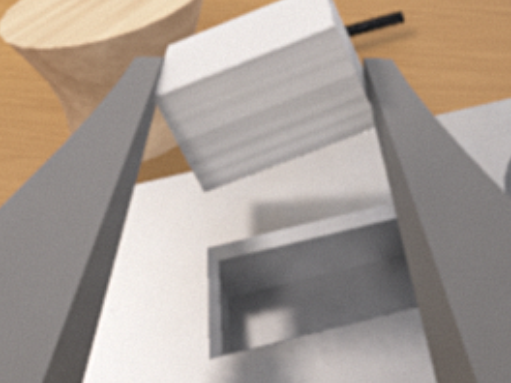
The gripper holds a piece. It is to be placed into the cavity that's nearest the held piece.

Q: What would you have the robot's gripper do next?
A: Tilt the piece's top 13 deg to the right, pivoting on its bottom. Turn it 6 deg anticlockwise, as seen from its top. Shift the piece 19.5 mm toward the viewer. Then slide it straight in.
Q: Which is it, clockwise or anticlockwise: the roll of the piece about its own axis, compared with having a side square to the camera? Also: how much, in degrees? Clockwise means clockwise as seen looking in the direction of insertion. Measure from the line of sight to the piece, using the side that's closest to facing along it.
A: 14 deg clockwise
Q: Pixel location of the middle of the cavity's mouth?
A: x=318, y=271
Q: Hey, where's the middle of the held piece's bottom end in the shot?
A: x=289, y=129
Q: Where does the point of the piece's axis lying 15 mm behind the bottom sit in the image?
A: x=261, y=73
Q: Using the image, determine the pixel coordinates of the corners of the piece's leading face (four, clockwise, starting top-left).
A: x=212, y=132, x=364, y=72, x=380, y=127, x=204, y=194
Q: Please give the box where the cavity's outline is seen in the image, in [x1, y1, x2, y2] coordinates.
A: [216, 208, 435, 346]
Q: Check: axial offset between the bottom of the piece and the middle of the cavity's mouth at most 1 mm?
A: No
